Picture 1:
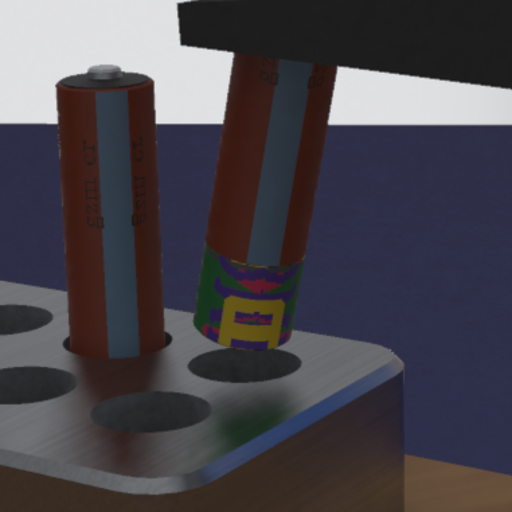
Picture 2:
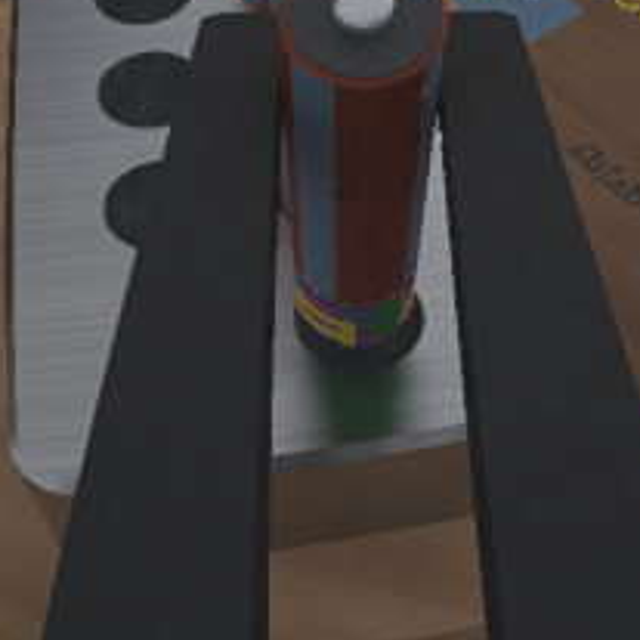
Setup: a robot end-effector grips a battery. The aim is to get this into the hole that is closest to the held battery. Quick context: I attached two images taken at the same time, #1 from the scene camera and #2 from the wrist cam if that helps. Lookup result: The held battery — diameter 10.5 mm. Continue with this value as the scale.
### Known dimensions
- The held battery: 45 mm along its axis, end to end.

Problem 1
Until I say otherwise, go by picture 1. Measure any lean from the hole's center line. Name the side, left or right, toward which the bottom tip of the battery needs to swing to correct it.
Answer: right

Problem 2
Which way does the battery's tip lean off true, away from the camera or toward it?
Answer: Away

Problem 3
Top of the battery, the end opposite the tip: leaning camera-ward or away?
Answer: Camera-ward

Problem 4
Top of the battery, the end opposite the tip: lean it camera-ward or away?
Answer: Away
